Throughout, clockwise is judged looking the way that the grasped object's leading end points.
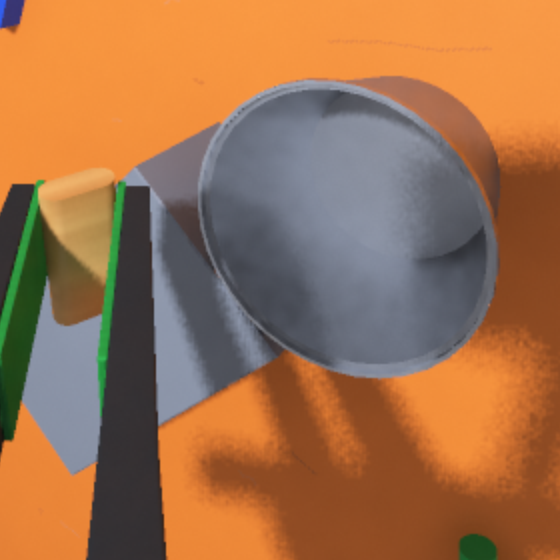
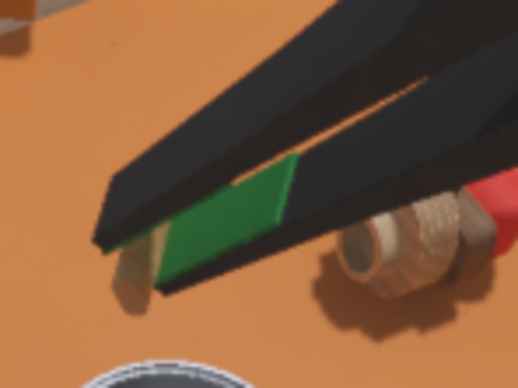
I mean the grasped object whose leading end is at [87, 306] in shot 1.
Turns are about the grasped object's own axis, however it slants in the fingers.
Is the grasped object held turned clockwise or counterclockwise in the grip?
counterclockwise
